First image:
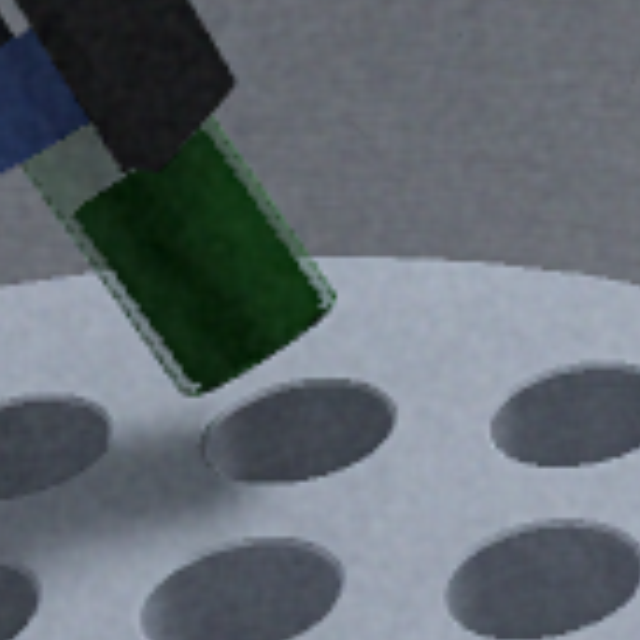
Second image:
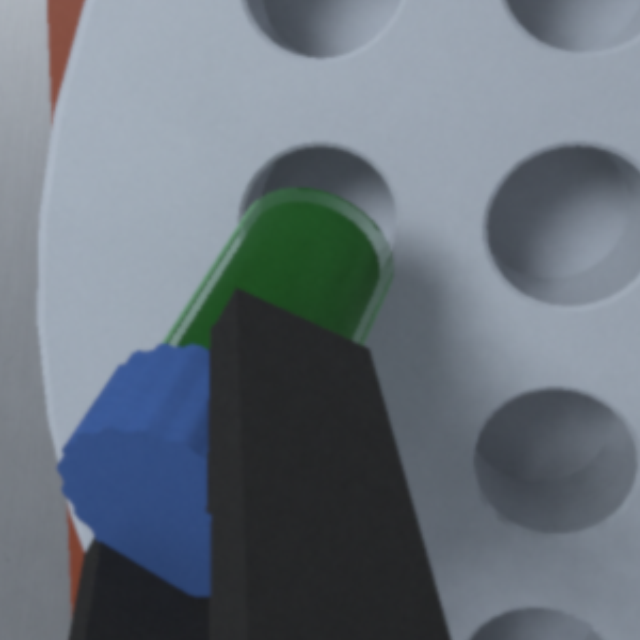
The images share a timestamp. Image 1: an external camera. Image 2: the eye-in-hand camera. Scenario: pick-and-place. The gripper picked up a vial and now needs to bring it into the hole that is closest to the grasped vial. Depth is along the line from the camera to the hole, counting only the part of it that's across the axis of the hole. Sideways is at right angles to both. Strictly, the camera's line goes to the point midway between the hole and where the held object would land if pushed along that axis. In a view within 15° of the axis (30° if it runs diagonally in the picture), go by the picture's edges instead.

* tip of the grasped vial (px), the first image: [264, 350]
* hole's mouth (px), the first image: [298, 429]
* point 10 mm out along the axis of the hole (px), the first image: [285, 364]
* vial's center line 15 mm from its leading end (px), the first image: [196, 252]
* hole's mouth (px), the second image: [318, 224]
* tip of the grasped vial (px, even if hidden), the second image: [316, 250]
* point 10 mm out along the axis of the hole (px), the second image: [312, 233]
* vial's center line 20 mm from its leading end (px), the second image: [265, 344]
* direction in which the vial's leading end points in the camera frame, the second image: [0.43, -0.63, 0.64]
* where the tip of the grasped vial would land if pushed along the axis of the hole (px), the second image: [323, 236]
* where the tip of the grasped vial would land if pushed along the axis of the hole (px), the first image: [282, 434]
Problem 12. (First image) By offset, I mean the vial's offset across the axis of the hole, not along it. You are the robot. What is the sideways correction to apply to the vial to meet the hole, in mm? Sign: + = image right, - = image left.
+2 mm
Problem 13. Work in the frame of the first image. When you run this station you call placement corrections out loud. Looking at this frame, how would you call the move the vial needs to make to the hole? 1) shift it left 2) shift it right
2
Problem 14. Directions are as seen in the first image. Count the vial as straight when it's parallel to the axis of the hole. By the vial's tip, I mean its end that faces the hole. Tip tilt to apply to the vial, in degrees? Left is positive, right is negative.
+21.9°
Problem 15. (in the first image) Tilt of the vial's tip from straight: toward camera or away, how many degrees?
Toward, 23.5°
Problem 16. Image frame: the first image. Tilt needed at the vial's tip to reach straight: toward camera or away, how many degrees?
Away, 23.5°
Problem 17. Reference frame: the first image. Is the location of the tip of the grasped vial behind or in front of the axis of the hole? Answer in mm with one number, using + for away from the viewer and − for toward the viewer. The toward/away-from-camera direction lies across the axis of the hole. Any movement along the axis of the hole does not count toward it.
0
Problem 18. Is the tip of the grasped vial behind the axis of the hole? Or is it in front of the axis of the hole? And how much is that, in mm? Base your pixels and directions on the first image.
0 mm
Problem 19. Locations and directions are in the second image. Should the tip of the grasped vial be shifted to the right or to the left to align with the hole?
left
